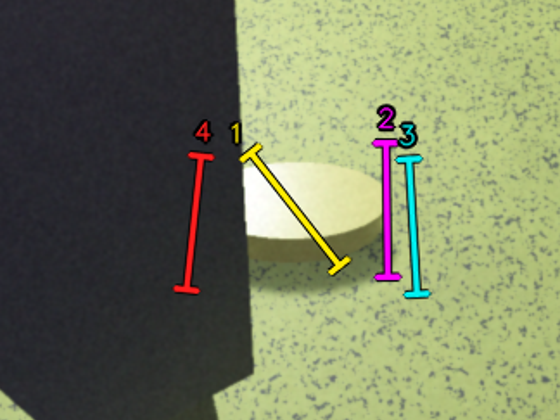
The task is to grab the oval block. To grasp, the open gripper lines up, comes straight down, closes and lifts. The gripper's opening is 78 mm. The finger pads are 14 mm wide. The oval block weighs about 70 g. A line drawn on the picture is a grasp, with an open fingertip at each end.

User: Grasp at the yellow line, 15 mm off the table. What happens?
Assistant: It's held firmly, and lifts cleanly.
